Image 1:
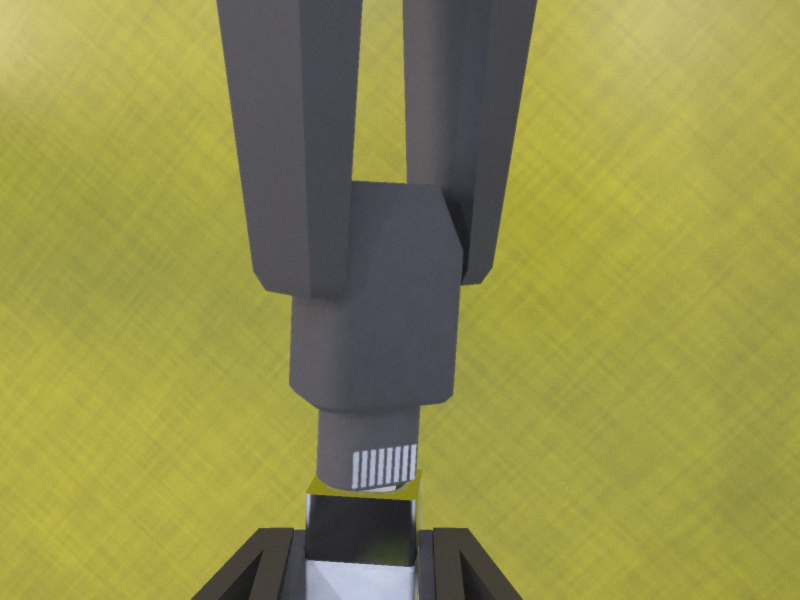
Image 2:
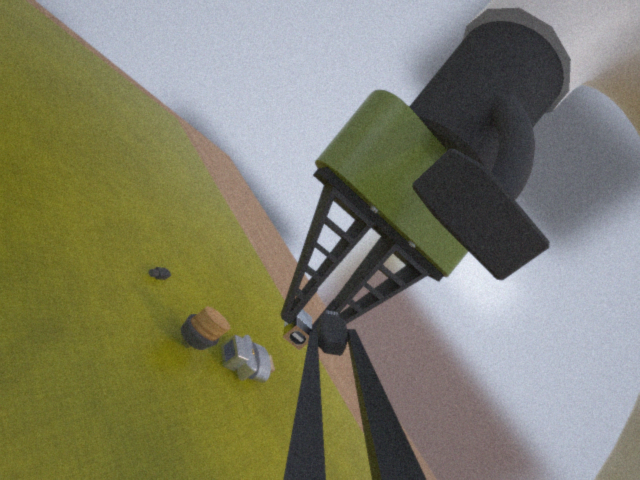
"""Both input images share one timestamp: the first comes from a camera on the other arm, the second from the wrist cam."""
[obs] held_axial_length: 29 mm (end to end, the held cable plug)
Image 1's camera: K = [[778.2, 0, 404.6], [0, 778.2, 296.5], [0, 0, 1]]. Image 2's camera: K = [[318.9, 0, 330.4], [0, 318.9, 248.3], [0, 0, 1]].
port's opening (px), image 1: (366, 480)
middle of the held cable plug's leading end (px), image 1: (366, 474)
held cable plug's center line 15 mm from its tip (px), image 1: (374, 325)
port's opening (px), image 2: (297, 338)
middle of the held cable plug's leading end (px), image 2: (330, 316)
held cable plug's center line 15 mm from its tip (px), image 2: (332, 332)
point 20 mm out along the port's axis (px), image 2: (296, 360)
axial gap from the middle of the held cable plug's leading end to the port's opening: 11.8 mm
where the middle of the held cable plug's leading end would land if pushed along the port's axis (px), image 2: (328, 305)
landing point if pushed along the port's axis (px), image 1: (364, 587)
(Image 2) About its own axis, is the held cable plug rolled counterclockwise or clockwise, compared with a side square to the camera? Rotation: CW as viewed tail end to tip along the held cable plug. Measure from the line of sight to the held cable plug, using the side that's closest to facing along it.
clockwise
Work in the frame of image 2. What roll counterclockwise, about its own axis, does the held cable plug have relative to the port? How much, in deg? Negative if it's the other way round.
33.9
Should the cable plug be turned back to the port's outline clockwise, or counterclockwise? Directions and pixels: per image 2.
clockwise
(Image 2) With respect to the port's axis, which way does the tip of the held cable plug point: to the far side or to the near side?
far side
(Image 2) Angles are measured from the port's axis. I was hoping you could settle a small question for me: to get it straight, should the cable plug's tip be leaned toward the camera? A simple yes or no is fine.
Yes
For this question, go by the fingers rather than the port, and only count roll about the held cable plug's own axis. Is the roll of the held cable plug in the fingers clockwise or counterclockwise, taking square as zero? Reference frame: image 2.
clockwise
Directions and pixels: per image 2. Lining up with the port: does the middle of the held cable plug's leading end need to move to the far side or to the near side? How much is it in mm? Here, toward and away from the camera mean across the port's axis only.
22.7 mm to the far side
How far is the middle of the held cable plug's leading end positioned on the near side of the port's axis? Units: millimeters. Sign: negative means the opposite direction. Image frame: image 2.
22.7
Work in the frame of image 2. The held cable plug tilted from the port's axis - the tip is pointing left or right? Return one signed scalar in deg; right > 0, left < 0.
0.3
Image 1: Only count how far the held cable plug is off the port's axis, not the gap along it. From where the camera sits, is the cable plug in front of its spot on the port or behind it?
in front
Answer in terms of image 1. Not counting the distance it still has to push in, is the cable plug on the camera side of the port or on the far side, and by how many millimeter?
On the camera side, 30.0 mm.
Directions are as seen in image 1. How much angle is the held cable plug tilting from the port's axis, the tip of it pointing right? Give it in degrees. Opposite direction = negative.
-1.7
